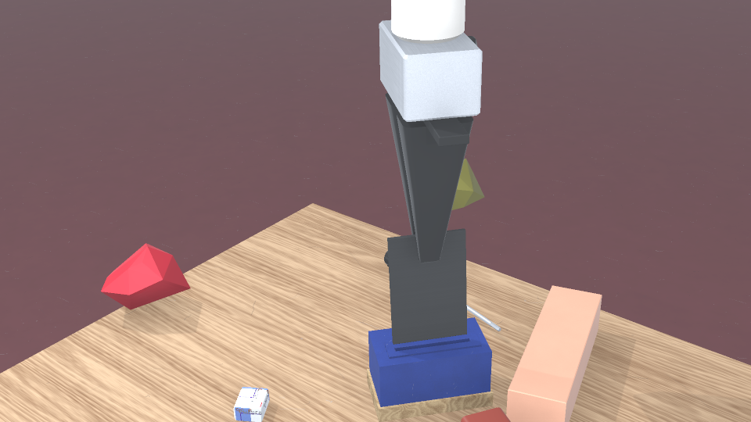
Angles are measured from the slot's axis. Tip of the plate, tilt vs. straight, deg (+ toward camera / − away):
6°
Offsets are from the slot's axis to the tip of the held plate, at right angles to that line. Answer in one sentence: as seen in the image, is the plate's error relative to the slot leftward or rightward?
Its error is leftward.
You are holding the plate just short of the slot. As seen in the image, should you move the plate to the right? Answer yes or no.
Yes
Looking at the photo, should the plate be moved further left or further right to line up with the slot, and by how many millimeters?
Further right, 2.2 mm
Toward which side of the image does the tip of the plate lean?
Right
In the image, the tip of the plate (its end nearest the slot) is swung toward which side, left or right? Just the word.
right
